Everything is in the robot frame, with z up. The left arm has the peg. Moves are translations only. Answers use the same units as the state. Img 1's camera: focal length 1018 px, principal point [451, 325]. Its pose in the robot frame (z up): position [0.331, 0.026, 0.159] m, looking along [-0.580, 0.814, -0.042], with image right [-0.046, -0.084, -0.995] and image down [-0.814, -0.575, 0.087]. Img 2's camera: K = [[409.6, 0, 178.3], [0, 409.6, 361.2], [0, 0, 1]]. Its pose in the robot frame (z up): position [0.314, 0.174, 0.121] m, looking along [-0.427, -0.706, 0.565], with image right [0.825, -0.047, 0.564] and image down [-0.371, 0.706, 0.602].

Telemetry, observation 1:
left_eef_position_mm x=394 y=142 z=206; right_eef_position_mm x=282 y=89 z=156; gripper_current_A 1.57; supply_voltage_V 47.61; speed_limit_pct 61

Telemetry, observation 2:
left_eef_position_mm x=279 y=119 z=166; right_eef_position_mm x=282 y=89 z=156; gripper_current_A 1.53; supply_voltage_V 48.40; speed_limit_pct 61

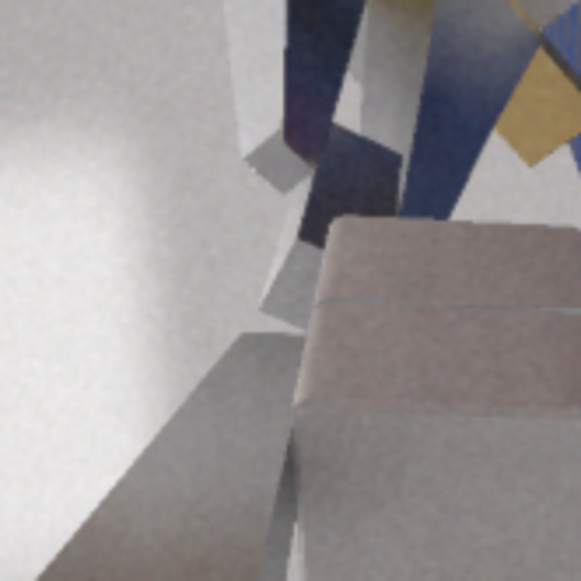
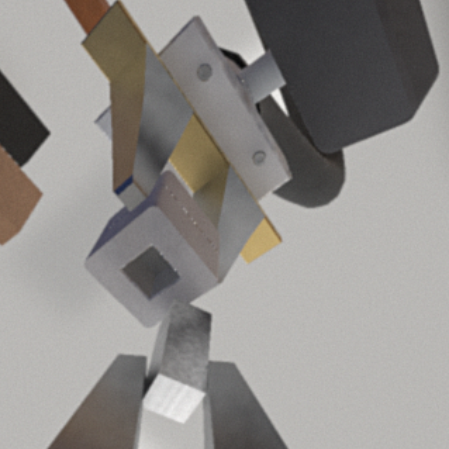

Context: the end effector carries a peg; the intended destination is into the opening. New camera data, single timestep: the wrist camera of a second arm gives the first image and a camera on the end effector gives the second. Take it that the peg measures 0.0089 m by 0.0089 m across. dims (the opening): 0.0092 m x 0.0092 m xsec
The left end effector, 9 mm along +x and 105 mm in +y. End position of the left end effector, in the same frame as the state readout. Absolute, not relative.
x=288 y=224 z=166
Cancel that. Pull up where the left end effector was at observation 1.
x=394 y=142 z=206
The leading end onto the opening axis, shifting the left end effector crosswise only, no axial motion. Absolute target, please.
x=278 y=118 z=154
